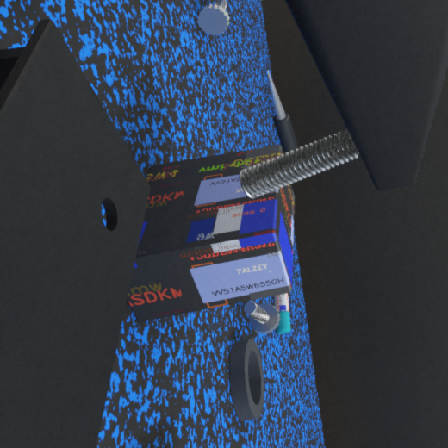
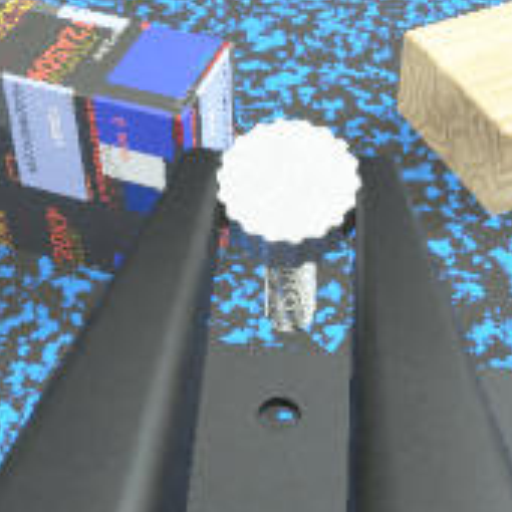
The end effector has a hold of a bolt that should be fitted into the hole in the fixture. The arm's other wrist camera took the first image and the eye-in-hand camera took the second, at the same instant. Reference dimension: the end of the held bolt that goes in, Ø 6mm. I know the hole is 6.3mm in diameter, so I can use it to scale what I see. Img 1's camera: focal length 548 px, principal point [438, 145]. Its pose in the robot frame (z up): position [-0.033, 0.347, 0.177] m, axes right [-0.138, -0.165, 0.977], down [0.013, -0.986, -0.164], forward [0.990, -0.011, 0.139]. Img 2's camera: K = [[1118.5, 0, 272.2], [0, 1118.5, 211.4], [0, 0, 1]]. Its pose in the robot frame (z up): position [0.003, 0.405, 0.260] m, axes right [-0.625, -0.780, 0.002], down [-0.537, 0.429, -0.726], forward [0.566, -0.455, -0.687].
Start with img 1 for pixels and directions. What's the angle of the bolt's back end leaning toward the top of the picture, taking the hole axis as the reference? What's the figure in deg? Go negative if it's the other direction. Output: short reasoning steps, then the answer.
Tip at [247, 184]
20 mm back along its center line: [344, 146]
If it were straight, that would be at [353, 166]
The difference has a component of 20.9 px toward the top of the picture
At about 5.3 px/mm, that's 20.9 / 5.3 = 3.9 mm
Its back end leans asin(3.9 / 20) = 11° that way, so its tip points toward the bottom of the picture
So: 11

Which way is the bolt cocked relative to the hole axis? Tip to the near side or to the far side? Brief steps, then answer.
If it were straight, the bolt would be seen about 78° from end-on
It's seen about 66° from end-on
Its back end leans 78 - 66 = 12° to the near side, so its tip points to the far side
So: Far side

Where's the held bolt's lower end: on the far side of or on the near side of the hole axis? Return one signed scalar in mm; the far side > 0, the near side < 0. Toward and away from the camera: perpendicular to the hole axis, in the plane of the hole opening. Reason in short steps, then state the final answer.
Img 1: tip at [247, 184], hole at [109, 214]
Img 2: tip at [290, 312], hole at [279, 414]
Let g be the gap along the axis, d the offset away from img 1's camera, and s the offset downward in img 1
s ≈ -1.2 mm
In img 1 it looks 22.5 mm out along the axis: 0.92 g + 0.4 d = 22.5
In img 2 it looks 1.3 mm across the axis (right is positive): -0.61 d + 0.79 s = 1.3
Solving: g = 26.1 mm, d = -3.7 mm
So: -3.7
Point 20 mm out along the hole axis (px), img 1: [219, 195]
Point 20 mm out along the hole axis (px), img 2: [279, 323]
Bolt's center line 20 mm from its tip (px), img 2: [289, 237]
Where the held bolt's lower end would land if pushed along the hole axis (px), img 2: [287, 435]
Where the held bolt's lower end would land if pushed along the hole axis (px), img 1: [99, 209]
